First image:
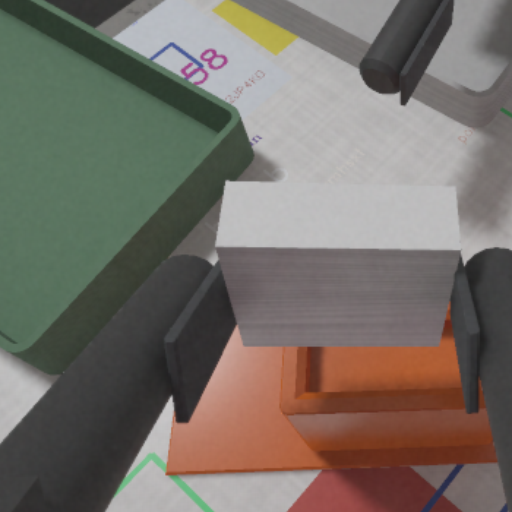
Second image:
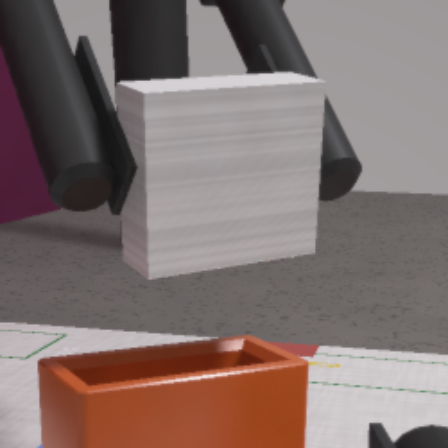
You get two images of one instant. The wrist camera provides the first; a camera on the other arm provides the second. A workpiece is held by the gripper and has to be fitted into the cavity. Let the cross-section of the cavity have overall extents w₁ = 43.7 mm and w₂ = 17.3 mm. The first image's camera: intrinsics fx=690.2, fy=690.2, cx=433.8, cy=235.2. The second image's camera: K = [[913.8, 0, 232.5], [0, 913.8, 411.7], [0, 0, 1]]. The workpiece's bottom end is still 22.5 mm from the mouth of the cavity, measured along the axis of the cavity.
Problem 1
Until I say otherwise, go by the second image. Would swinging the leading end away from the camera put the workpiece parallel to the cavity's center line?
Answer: No
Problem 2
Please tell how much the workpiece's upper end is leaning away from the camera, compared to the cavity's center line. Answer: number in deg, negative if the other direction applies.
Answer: -10
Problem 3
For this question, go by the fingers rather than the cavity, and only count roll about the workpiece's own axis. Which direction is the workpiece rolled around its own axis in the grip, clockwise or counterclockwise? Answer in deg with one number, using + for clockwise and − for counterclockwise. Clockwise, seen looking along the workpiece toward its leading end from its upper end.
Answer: 0
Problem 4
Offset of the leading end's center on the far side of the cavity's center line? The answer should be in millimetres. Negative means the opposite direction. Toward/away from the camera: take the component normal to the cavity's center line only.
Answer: 3.8
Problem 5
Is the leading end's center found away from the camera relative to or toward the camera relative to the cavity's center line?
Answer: Away
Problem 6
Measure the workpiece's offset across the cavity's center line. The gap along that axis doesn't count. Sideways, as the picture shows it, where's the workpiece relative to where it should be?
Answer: Too far right
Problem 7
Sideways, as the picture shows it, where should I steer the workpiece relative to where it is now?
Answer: Further left
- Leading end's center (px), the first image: (343,317)
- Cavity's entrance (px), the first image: (396,352)
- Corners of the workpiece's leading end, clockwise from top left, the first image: (250,288), (435,290), (439,346), (243,346)
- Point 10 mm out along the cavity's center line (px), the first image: (395,339)
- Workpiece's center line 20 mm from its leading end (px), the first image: (342,266)
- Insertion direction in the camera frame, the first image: [-0.03, 0.45, 0.89]
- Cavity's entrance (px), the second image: (174,360)
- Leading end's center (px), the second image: (220,256)
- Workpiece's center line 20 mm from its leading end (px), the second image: (221,163)
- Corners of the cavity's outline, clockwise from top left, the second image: (66,361), (241,341), (278,358), (94,382)
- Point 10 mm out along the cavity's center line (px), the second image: (174,315)
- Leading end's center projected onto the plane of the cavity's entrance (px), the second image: (219,356)
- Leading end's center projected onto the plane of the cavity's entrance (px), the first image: (352,349)
